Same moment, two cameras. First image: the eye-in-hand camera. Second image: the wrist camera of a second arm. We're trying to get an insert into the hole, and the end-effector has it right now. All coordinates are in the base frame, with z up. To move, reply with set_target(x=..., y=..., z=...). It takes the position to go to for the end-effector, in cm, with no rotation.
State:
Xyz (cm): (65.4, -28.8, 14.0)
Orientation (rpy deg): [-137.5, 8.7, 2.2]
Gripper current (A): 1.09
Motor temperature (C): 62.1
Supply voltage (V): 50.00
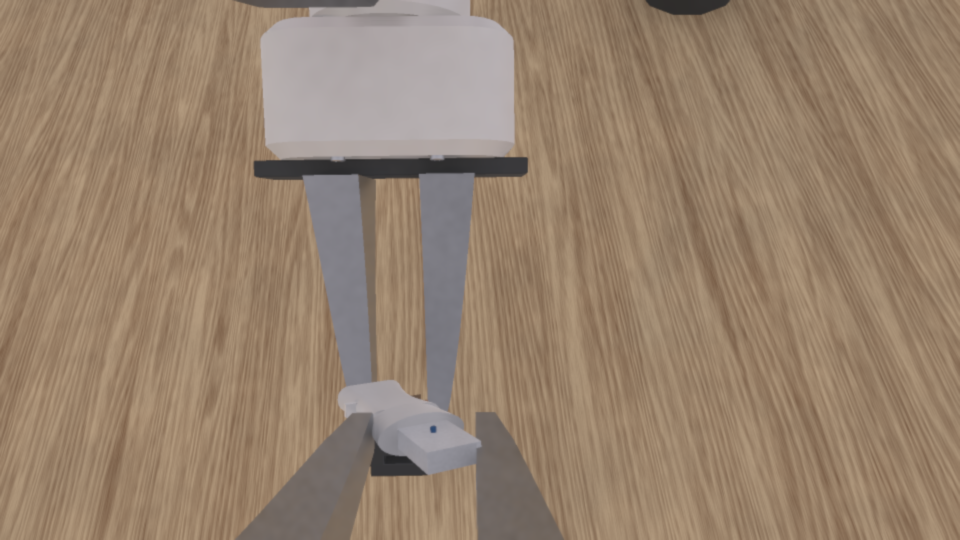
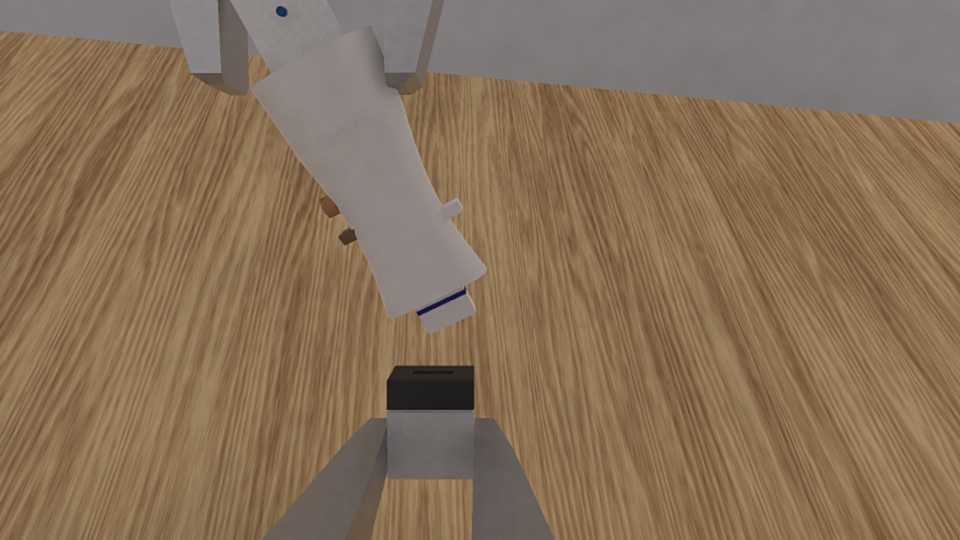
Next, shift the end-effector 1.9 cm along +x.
set_target(x=67.3, y=-28.8, z=14.0)
